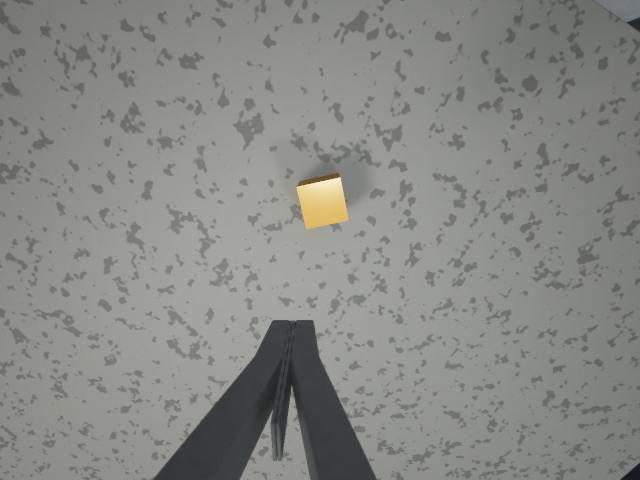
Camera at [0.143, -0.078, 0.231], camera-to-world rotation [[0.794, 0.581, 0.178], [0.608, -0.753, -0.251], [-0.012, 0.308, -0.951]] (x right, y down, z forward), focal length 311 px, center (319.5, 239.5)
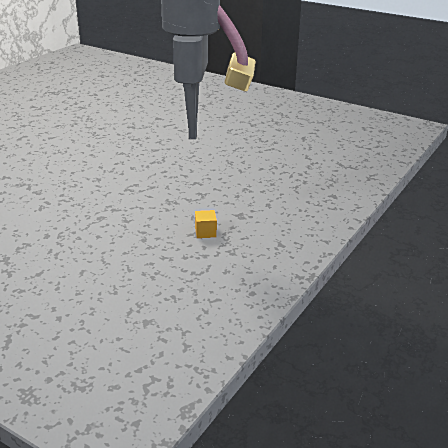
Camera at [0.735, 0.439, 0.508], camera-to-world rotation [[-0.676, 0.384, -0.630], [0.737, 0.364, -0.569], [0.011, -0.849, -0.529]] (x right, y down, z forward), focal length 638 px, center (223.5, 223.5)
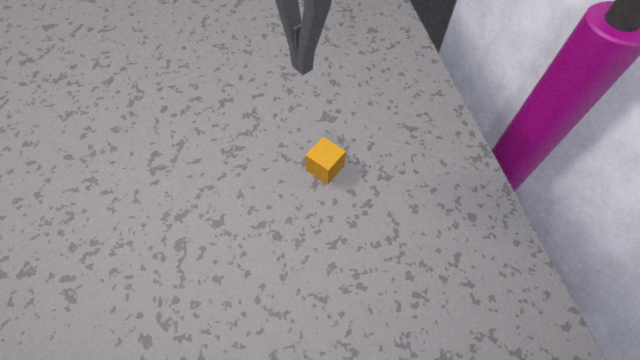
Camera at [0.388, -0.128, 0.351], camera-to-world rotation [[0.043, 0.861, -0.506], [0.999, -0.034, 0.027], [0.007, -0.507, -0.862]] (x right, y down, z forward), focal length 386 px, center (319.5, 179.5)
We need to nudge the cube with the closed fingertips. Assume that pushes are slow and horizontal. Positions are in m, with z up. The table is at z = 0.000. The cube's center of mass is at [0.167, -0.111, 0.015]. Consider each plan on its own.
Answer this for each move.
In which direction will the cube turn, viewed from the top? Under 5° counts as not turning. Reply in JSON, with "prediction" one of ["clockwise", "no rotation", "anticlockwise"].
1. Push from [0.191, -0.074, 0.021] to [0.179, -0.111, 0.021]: {"prediction": "clockwise"}
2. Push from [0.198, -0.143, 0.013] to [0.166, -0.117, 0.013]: {"prediction": "clockwise"}
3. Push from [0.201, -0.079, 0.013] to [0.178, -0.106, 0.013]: {"prediction": "clockwise"}
